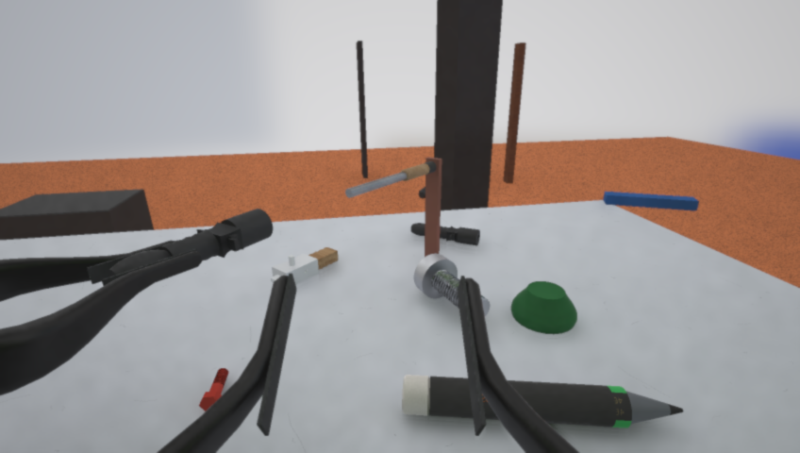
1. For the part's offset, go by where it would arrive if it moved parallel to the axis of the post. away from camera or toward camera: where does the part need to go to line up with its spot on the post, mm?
away from camera, 7 mm
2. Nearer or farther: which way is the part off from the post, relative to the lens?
Nearer
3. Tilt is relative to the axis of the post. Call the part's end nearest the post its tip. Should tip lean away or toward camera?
toward
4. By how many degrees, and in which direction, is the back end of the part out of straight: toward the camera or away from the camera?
7°, toward the camera
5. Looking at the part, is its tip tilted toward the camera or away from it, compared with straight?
away
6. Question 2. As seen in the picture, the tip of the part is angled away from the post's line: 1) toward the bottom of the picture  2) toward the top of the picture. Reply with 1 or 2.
2
